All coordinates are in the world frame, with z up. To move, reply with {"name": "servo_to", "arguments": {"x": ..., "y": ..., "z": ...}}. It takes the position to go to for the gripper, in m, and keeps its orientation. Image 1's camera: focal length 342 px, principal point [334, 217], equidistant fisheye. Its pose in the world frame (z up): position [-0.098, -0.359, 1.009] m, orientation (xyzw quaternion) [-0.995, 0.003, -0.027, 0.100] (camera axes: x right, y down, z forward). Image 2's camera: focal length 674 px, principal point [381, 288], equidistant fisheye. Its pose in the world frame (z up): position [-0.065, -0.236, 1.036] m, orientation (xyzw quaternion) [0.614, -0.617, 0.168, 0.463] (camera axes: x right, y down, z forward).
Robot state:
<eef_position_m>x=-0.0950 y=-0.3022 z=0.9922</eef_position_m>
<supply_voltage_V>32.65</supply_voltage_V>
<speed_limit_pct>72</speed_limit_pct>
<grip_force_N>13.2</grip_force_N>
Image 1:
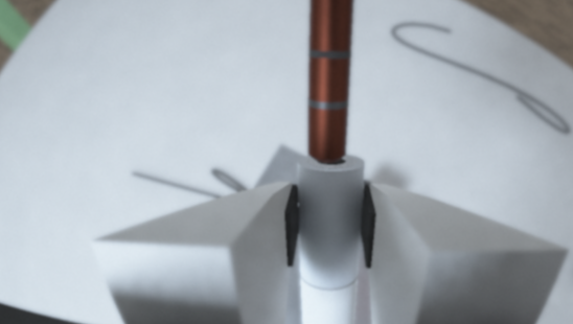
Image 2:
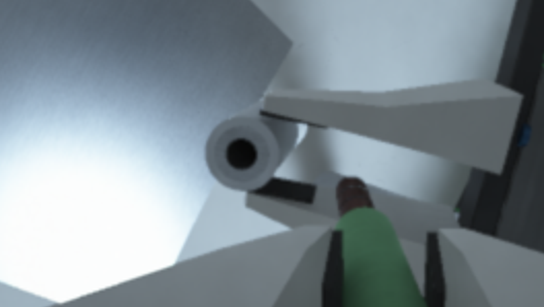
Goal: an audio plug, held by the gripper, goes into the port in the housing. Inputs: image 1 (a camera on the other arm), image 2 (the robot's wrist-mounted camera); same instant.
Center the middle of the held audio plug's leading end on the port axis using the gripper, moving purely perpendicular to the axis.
{"name": "servo_to", "arguments": {"x": -0.0932, "y": -0.2877, "z": 0.9730}}
